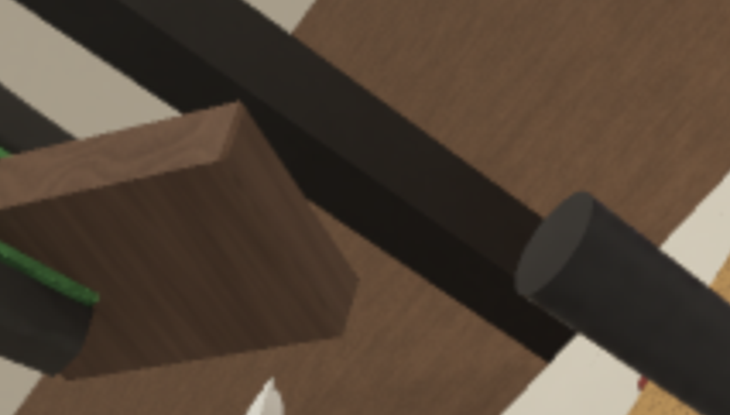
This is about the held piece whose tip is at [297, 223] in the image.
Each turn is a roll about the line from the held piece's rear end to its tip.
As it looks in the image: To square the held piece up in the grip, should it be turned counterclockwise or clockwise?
Counterclockwise
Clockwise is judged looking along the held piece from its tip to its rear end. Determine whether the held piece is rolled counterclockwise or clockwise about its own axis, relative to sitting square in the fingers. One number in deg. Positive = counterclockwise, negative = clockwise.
-5
